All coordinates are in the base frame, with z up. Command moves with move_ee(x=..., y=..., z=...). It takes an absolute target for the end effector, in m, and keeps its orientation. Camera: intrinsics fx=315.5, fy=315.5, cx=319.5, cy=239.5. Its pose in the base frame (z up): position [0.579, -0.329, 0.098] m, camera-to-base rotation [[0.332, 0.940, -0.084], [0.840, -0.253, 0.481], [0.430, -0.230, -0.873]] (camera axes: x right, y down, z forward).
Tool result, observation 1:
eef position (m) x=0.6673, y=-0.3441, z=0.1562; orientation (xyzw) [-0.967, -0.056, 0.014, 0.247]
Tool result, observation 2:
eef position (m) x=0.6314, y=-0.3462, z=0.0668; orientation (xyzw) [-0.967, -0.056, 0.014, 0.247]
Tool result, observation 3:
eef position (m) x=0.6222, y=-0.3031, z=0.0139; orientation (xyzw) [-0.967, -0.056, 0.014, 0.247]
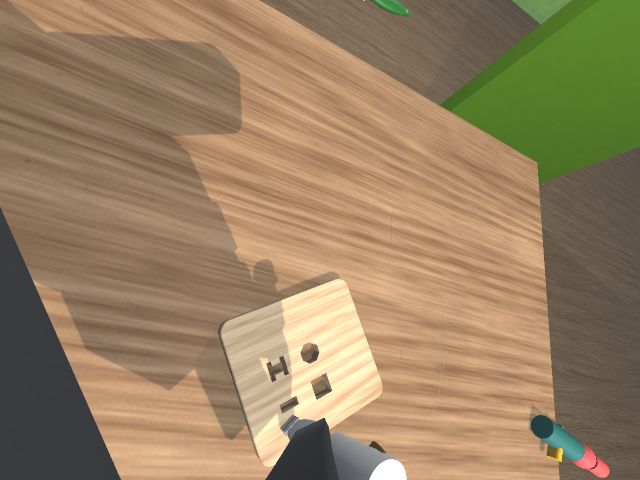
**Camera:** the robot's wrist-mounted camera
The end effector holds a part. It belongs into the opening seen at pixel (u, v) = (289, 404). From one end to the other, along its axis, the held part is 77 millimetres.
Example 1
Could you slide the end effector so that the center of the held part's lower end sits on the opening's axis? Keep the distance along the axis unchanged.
move_ee(x=0.6164, y=-0.3000, z=0.0139)

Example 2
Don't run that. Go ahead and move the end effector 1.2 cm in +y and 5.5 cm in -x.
move_ee(x=0.5672, y=-0.2911, z=0.0139)
